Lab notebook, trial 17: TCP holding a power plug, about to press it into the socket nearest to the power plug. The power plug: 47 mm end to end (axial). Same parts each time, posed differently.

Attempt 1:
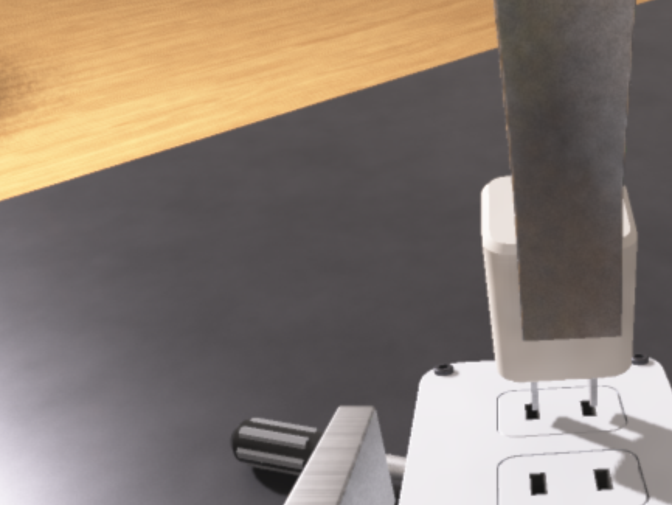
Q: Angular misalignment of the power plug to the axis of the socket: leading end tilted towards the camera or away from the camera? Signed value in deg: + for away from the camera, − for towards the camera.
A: 15
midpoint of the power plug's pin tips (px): (563, 399)
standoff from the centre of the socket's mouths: 4 mm

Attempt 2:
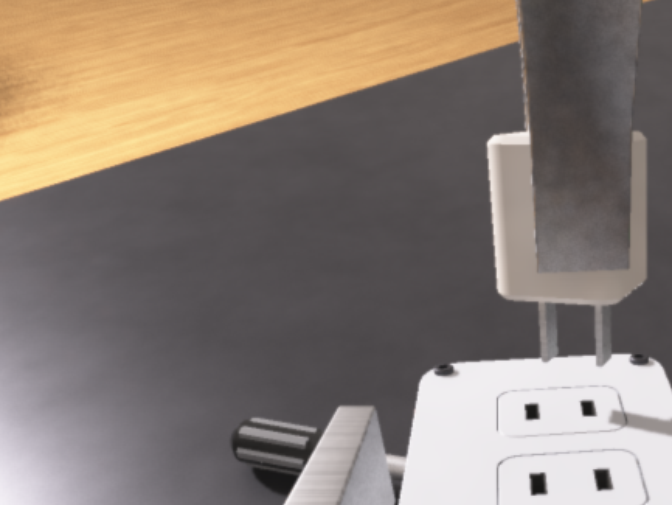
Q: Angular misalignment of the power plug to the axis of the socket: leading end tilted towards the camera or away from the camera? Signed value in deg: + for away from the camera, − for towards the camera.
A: -7
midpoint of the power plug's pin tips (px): (576, 361)
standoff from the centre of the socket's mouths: 11 mm

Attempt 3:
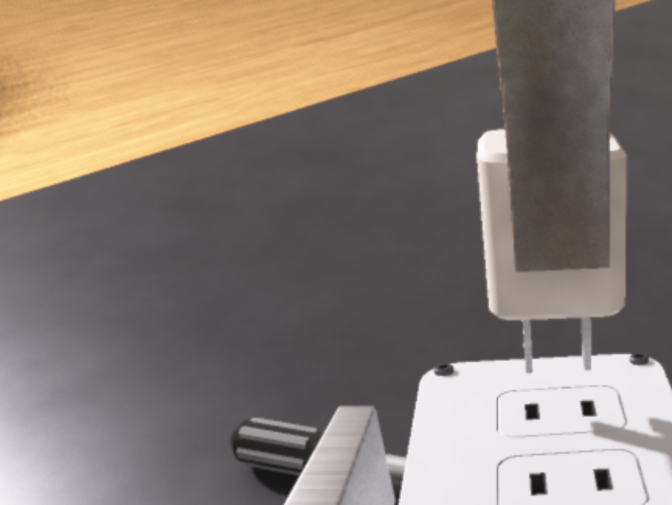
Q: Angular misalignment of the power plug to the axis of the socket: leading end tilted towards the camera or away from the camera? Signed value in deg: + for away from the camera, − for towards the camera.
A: 0
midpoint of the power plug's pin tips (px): (557, 366)
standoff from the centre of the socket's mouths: 11 mm
